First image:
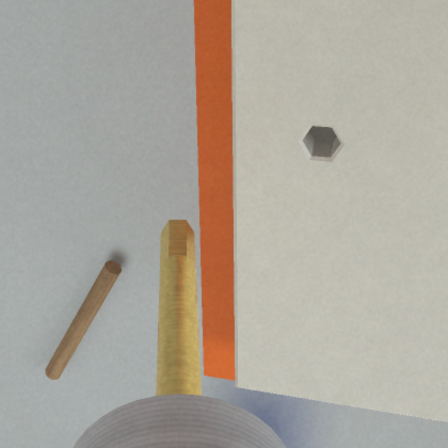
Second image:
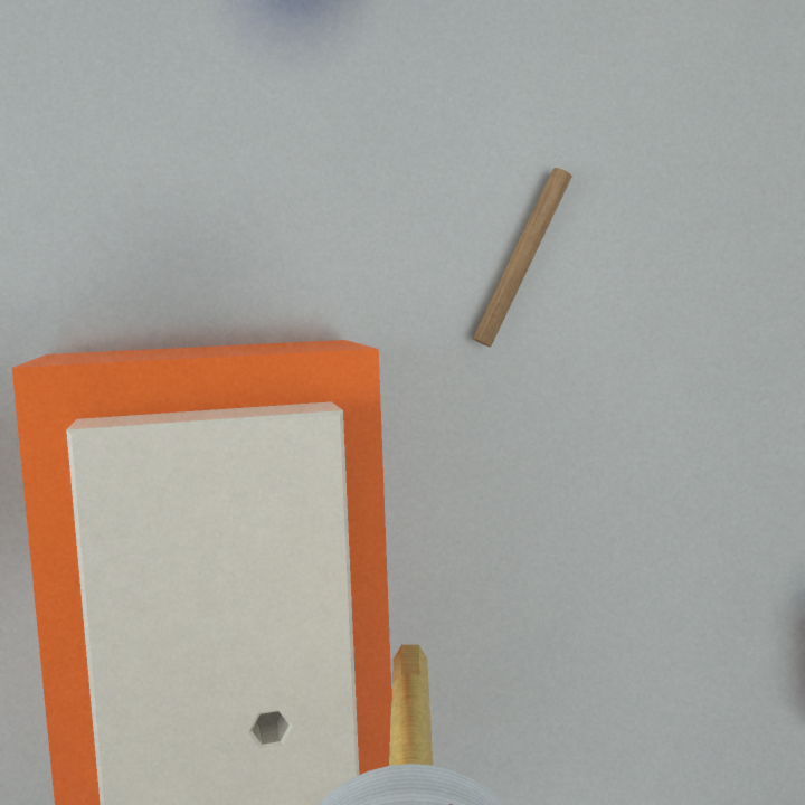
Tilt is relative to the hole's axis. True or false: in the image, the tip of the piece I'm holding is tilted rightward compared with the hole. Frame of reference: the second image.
True
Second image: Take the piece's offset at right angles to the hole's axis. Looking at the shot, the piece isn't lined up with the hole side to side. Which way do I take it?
Left
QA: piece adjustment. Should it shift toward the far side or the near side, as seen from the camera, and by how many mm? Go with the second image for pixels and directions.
Far side, 6.0 mm
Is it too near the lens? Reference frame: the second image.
Yes
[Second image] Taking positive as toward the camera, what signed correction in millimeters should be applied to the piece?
-6.0 mm
